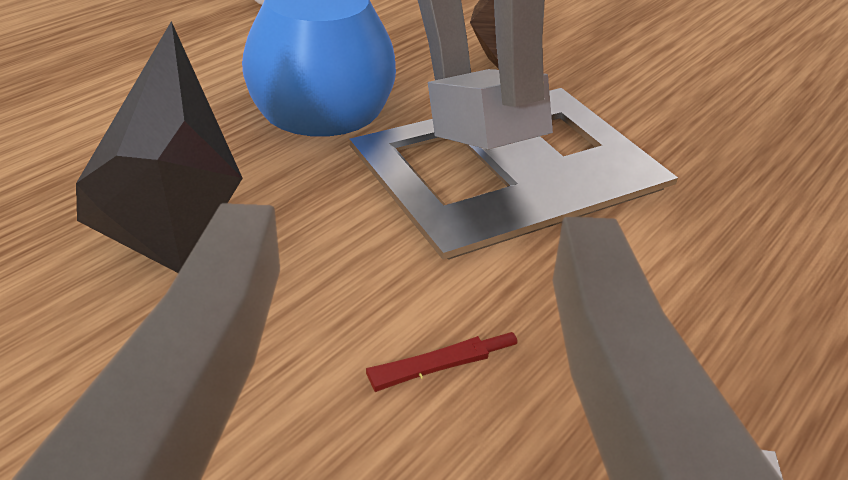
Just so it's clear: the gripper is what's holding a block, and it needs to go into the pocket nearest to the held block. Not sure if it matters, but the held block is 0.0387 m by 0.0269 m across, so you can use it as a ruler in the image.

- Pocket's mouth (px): (451, 163)
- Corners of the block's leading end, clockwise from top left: (434, 136), (494, 122), (552, 133), (488, 149)
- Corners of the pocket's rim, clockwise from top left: (395, 144), (456, 129), (510, 182), (445, 201)
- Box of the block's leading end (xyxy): [434, 122, 552, 149]
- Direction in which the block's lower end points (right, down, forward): [0.14, 0.93, 0.33]
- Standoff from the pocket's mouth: 14.0 mm
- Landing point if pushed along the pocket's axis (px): (487, 166)
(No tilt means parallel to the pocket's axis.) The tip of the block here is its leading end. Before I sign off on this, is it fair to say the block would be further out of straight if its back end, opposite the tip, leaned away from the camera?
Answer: Yes
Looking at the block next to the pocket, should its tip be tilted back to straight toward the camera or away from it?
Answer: Its tip should be tilted back away from the camera.
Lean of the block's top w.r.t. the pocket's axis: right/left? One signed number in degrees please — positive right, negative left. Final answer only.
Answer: -13
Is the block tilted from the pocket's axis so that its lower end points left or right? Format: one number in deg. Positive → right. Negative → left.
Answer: +13
